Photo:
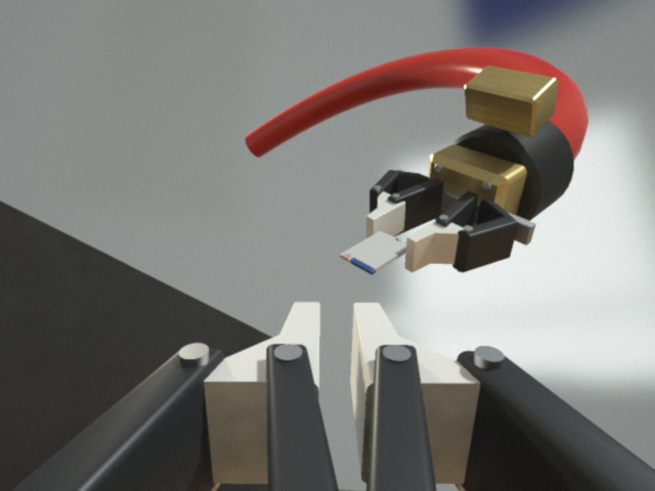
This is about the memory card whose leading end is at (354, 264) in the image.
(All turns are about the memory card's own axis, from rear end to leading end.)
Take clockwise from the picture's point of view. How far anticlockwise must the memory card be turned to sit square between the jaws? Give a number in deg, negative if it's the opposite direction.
-5
